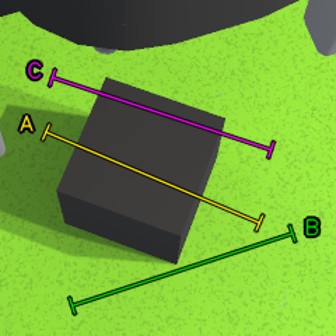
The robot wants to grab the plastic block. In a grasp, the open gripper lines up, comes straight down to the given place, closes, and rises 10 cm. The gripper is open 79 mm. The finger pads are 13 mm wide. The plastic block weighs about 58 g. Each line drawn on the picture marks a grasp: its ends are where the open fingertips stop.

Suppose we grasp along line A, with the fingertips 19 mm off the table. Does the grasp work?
Yes
